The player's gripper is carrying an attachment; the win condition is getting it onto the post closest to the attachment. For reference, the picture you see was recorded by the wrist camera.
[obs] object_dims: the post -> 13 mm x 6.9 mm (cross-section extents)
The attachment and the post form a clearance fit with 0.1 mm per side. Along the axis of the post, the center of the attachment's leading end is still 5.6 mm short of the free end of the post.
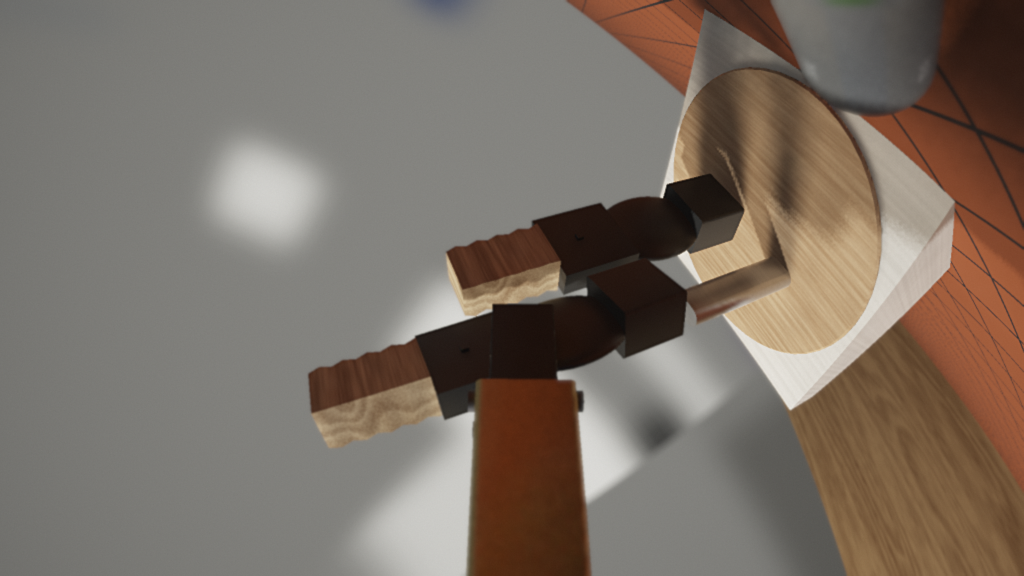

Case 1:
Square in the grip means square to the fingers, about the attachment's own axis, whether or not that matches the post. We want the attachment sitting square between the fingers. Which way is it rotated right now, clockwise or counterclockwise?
Right now it's rotated counterclockwise, by 19°.
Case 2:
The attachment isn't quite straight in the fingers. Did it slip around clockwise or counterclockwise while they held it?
It slipped around counterclockwise, 19 degrees.
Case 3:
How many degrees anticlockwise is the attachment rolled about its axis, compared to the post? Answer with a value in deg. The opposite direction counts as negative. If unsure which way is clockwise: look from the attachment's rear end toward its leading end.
19
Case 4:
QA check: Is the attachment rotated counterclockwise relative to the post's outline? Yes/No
Yes
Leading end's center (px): (664, 295)
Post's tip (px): (684, 309)
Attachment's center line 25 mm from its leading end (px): (594, 320)
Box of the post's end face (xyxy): [673, 291, 696, 326]
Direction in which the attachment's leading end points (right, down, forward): [0.93, -0.28, 0.24]
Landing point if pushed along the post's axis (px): (678, 290)
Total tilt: 0°
